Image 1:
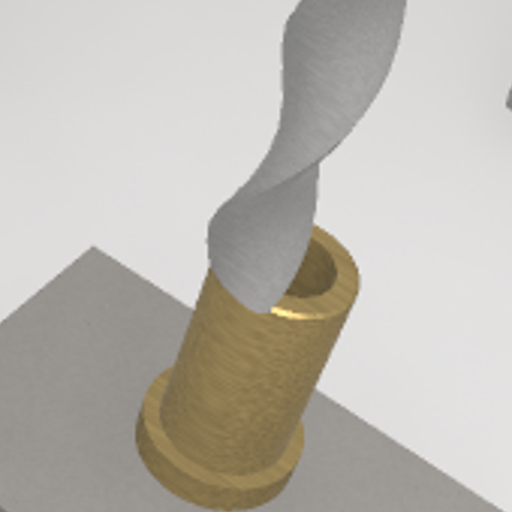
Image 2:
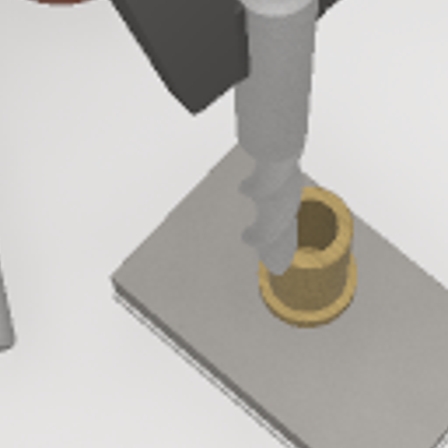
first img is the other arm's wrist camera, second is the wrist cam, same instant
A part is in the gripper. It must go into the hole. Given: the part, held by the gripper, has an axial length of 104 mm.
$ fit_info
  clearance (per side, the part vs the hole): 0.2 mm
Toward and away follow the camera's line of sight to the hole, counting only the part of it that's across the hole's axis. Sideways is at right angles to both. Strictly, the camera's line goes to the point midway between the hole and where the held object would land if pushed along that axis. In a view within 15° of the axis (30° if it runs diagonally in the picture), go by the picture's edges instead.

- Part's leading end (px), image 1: (239, 278)
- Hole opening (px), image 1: (290, 262)
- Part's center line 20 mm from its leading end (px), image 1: (301, 134)
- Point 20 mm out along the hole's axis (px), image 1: (347, 118)
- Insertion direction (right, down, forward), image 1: [-0.17, 0.69, 0.70]
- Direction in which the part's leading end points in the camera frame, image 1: [-0.19, 0.66, 0.73]
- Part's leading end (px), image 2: (269, 251)
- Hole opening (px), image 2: (309, 226)
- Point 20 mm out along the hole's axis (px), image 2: (311, 184)
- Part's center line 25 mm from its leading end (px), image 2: (270, 206)
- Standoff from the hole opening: 2.4 mm
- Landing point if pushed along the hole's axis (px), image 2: (269, 255)
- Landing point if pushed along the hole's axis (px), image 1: (233, 295)

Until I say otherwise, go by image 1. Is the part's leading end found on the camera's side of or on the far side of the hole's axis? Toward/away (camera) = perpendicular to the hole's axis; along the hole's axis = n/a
Camera's side

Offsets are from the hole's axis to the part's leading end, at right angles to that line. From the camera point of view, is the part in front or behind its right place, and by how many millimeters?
In front, 8.3 mm

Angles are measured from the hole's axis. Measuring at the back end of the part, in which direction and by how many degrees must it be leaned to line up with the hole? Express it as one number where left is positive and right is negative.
+2°

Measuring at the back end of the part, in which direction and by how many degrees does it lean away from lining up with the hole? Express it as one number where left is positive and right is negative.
-2°

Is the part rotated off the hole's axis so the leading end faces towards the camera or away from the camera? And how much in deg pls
2 deg away

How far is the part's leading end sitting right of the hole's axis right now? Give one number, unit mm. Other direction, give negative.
-4.3

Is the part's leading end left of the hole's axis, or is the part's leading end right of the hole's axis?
Left

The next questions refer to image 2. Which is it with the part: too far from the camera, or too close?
Too close to the camera, 5.7 mm.

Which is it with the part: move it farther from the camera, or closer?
Move it farther from the camera, 5.7 mm.
